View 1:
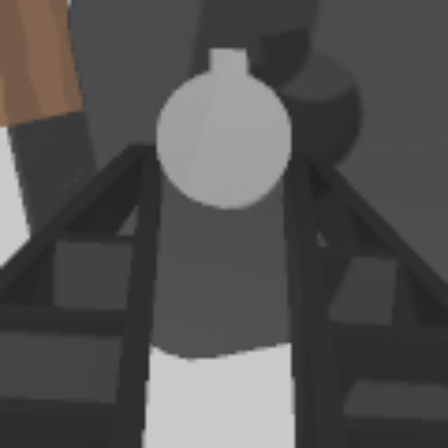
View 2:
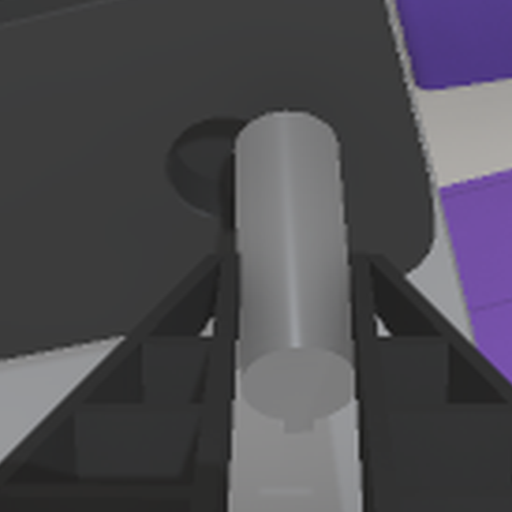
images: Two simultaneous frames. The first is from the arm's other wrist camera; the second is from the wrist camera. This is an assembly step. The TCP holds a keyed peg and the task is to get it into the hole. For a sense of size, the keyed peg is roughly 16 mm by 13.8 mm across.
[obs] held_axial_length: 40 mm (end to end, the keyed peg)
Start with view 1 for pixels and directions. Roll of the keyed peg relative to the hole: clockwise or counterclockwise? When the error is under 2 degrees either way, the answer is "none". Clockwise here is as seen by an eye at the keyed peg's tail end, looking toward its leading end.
Clockwise
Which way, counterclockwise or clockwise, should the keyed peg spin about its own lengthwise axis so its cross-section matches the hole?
Counterclockwise
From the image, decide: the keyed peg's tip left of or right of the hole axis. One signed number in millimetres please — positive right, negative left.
-8.5
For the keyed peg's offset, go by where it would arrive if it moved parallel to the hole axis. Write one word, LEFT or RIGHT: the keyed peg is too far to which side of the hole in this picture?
LEFT
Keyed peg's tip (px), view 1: (229, 153)
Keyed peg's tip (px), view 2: (286, 149)
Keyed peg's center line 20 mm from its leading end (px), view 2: (292, 259)
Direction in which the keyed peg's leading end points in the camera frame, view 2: [-0.04, -0.71, 0.70]
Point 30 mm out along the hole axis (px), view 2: (217, 301)
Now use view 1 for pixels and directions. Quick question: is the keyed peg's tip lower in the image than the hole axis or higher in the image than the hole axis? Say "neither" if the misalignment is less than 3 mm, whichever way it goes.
Lower
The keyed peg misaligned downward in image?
Yes
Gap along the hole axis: 2.9 mm
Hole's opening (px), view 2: (225, 169)
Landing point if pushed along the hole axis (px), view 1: (229, 149)
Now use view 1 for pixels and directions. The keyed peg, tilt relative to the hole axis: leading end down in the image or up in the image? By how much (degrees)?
12 degrees down
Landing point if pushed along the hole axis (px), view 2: (286, 138)
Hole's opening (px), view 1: (298, 113)
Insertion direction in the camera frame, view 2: [0.00, -0.56, 0.83]
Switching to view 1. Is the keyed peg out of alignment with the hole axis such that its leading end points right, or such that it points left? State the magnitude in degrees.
2 degrees right
